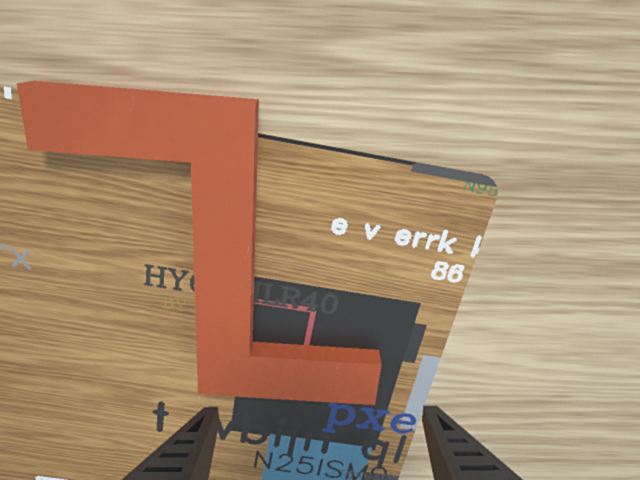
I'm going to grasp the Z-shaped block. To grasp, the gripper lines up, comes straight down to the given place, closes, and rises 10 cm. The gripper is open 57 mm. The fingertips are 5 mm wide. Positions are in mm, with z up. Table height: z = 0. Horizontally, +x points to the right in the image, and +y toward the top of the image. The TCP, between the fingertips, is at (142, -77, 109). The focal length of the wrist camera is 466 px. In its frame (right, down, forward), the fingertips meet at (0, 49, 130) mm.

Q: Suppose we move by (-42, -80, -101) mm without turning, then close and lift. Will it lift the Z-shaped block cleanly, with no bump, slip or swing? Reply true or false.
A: false

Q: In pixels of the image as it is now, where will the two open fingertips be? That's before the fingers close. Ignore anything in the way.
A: (191, 389) and (295, 388)

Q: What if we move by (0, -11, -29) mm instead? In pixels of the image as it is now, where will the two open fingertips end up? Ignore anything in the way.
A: (238, 376) and (402, 375)

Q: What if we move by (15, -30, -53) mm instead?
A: (286, 374) and (426, 373)

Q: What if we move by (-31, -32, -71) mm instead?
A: (187, 352) and (315, 351)

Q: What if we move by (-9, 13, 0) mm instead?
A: (179, 375) and (392, 374)
